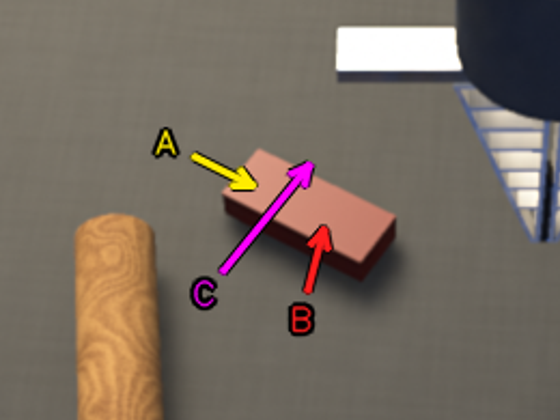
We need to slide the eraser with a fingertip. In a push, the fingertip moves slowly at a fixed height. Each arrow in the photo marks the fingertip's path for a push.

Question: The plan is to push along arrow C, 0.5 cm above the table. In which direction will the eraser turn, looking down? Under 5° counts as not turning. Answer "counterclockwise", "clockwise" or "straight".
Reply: clockwise

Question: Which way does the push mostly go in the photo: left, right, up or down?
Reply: up
